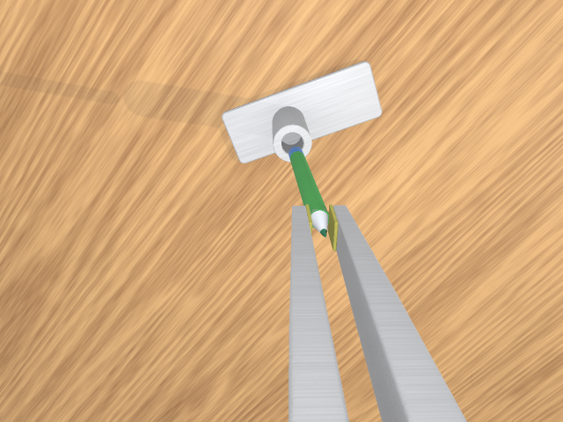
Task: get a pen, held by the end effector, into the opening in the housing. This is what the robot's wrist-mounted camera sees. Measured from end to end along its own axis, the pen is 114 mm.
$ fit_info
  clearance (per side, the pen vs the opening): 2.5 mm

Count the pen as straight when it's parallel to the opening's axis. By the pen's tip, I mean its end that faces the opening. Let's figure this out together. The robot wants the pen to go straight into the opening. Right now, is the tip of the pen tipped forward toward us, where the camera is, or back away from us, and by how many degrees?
Back away from us, 2 degrees.
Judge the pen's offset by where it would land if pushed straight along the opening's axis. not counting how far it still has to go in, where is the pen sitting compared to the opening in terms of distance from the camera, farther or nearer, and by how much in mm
farther, 2.9 mm
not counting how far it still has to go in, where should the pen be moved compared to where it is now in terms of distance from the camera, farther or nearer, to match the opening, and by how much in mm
nearer, 2.9 mm
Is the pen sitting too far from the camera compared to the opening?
Yes
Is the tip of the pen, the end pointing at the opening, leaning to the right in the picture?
No
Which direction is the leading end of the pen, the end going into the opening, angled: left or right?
left
